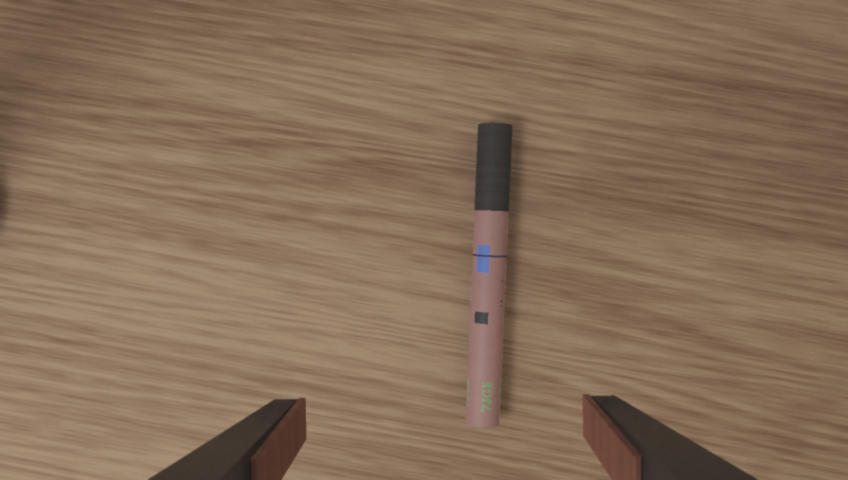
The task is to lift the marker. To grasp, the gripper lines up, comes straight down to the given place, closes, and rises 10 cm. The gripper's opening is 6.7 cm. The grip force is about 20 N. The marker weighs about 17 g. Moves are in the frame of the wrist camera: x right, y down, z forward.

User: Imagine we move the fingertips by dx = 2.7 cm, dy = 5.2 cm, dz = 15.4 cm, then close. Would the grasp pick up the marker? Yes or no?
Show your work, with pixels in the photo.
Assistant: Open fingertips: [421, 439] and [561, 437]
Their height above the table: 0.4 cm
Way in: clear.
Between the pads: nothing. They close 0.3 cm to the side of it.
Answer: No
